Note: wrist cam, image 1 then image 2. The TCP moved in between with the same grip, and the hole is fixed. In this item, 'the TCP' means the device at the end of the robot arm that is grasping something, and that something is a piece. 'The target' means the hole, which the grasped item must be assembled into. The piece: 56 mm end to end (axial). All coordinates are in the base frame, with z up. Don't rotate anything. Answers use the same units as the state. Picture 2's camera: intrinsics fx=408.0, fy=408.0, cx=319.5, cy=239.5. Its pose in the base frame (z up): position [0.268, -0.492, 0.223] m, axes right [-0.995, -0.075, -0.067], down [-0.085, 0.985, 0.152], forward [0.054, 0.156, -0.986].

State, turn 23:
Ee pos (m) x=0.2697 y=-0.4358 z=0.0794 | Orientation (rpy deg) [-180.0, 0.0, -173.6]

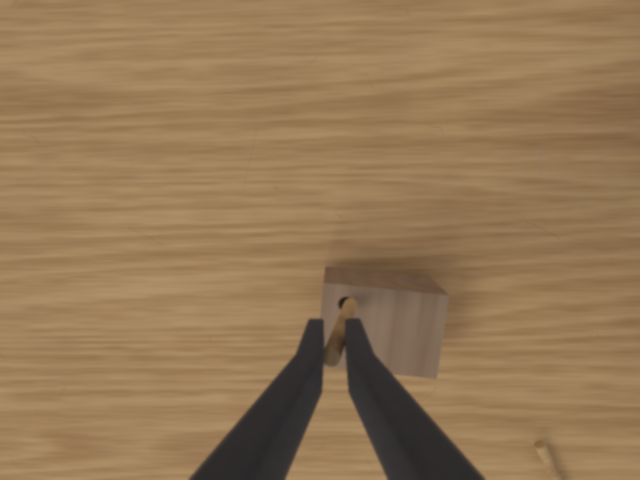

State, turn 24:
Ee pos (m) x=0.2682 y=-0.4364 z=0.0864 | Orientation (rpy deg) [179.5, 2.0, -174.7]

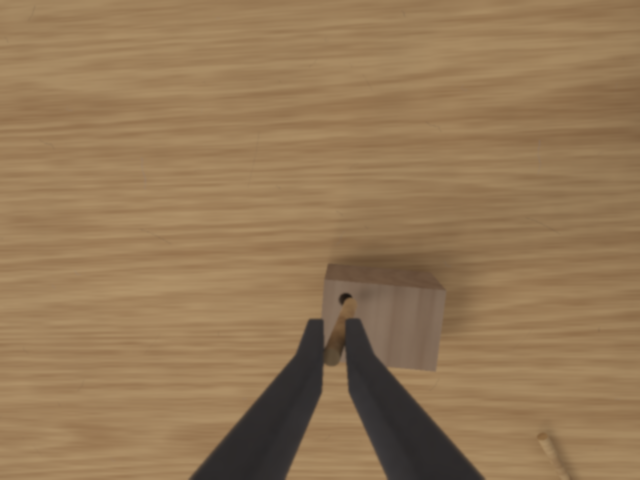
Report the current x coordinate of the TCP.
0.2682

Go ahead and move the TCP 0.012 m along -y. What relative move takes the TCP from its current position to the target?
x=0.0000 y=-0.0120 z=0.0000
